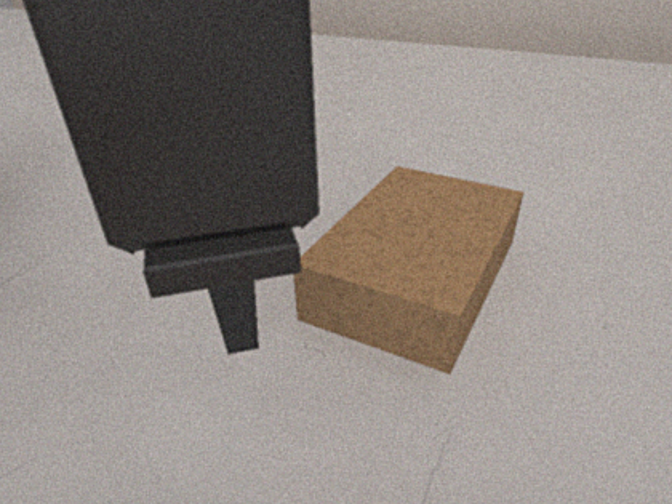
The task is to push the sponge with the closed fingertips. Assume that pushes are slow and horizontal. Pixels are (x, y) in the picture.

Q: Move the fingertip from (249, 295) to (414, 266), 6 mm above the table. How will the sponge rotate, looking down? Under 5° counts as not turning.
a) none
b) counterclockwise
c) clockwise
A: b
